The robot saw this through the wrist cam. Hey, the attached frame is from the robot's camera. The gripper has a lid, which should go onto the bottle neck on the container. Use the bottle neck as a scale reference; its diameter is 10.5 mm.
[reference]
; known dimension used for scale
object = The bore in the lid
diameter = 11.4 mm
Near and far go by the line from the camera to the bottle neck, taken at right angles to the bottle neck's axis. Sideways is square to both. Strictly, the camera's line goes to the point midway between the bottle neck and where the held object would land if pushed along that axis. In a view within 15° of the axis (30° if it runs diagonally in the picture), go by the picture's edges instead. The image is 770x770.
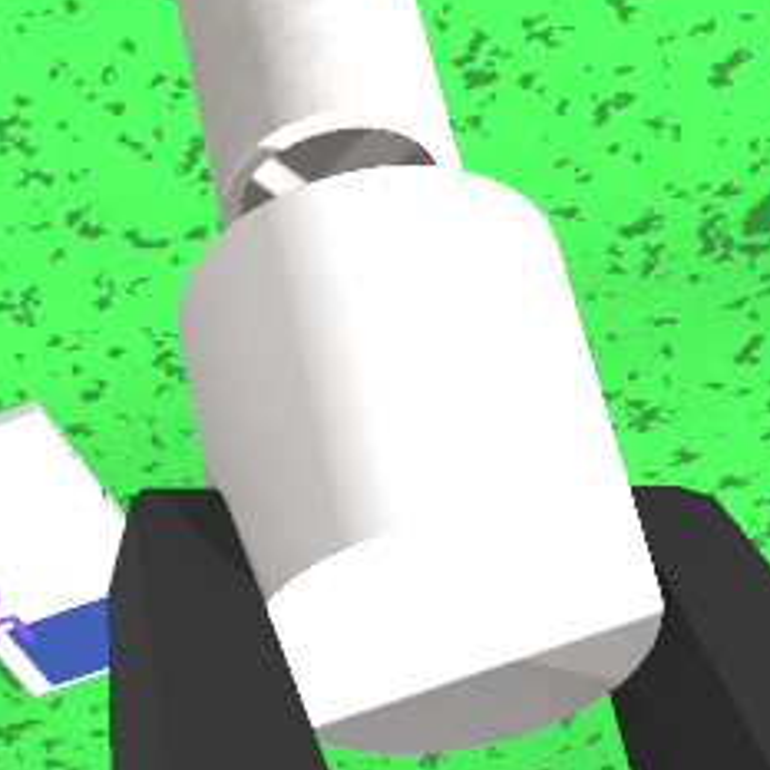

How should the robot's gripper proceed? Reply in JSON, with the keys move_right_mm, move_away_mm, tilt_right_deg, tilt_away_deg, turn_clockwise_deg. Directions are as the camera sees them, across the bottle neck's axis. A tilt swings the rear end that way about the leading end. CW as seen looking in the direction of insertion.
{"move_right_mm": -0.1, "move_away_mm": 0.1, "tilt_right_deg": 0, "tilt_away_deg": 0, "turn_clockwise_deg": 0}
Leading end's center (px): (363, 290)
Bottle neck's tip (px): (339, 195)
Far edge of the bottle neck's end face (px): (357, 269)
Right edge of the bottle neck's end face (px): (460, 165)
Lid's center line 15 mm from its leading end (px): (427, 556)
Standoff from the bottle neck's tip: 6.0 mm
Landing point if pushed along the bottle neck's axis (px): (340, 194)
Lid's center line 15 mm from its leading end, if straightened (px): (427, 556)
